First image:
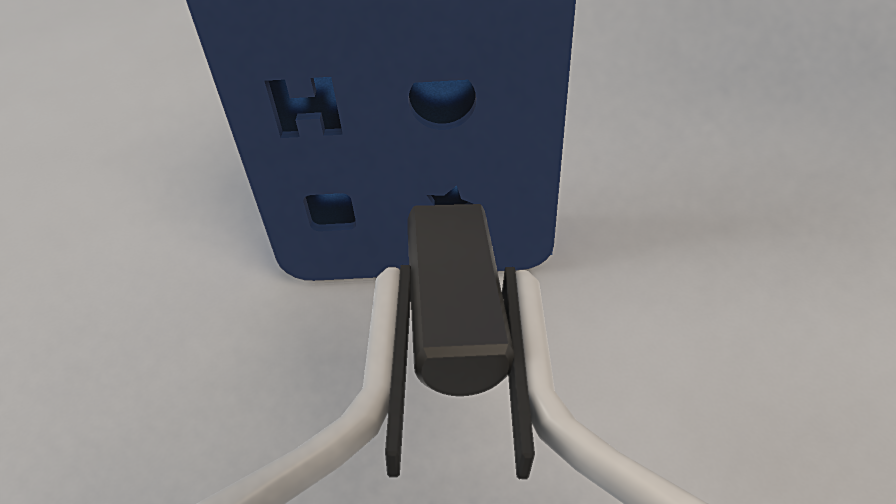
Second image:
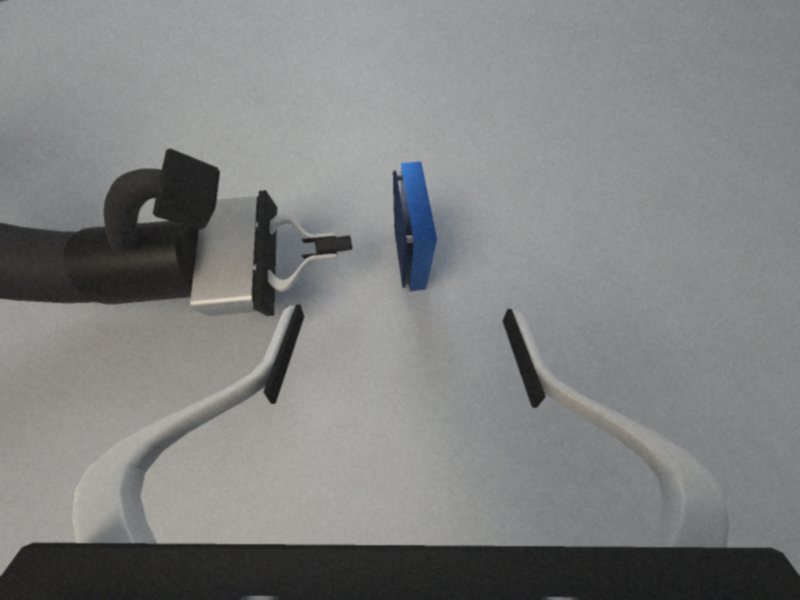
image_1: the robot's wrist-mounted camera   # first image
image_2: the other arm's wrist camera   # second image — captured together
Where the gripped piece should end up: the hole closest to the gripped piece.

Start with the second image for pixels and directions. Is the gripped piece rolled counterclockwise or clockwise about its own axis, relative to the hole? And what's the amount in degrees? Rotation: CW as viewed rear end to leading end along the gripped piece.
clockwise, 5 degrees
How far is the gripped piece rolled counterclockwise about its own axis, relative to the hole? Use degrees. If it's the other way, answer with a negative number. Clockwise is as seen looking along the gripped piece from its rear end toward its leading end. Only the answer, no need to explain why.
-5
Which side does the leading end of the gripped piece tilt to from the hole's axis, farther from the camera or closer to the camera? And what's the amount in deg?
farther, 3 degrees
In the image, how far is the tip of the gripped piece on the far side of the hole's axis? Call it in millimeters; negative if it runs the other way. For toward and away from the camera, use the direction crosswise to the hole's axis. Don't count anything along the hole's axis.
-1.6
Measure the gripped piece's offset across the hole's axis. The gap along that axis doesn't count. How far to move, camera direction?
1.6 mm away from the camera.
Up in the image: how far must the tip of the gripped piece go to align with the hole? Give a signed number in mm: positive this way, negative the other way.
-0.7
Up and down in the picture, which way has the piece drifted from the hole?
Up
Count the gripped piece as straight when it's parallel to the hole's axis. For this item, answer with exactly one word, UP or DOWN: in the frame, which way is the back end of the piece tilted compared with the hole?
DOWN
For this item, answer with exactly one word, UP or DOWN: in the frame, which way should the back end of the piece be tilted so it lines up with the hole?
UP
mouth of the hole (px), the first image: (442, 100)
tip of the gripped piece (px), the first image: (446, 219)
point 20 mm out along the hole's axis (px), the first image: (443, 161)
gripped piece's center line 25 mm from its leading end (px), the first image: (463, 357)
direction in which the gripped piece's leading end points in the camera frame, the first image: [-0.08, -0.66, 0.75]
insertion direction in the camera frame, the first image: [-0.02, -0.69, 0.73]
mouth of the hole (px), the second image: (399, 238)
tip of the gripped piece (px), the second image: (351, 242)
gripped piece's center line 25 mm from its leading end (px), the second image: (318, 247)
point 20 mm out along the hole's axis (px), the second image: (373, 241)
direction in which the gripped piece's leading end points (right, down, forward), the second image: [0.98, -0.16, 0.10]
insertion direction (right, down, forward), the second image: [0.99, -0.11, 0.05]
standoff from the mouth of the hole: 36.8 mm
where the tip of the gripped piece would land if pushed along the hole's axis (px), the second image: (399, 237)
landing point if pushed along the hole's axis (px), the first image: (443, 92)
